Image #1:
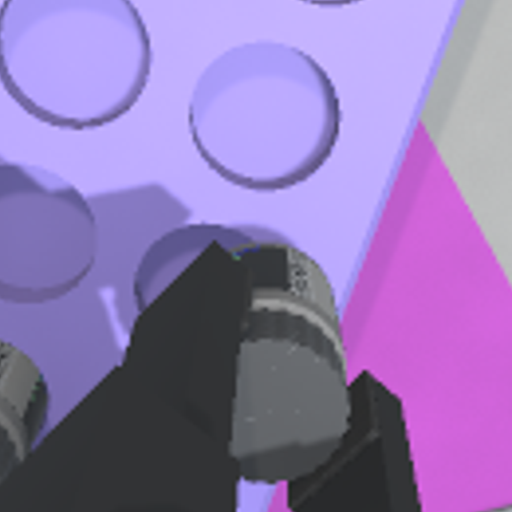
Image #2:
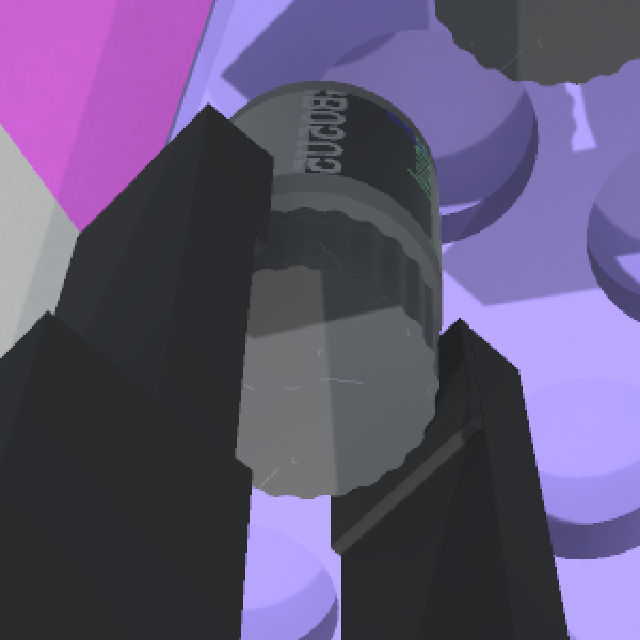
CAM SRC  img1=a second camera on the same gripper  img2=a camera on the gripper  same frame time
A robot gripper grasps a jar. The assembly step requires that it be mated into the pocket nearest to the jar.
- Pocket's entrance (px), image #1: (206, 291)
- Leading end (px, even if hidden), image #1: (264, 303)
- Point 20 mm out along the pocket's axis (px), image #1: (202, 331)
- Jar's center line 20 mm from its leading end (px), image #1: (265, 346)
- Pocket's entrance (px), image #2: (420, 141)
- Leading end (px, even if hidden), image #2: (322, 182)
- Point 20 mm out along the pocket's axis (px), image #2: (421, 214)
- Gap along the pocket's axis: 9.7 mm
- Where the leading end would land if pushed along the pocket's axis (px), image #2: (325, 147)
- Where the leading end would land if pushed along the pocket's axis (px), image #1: (263, 285)

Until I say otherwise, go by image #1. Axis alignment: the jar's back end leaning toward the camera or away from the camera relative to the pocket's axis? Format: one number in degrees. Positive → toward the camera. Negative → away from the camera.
0

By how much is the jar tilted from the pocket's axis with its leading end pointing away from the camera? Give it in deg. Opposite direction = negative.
0

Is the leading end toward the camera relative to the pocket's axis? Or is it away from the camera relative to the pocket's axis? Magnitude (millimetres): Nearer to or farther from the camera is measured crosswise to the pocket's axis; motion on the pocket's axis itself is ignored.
1.6 mm toward

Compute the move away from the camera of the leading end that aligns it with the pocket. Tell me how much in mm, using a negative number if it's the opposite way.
1.6

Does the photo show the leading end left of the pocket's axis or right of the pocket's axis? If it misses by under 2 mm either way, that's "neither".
Right

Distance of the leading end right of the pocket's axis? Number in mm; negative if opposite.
11.1
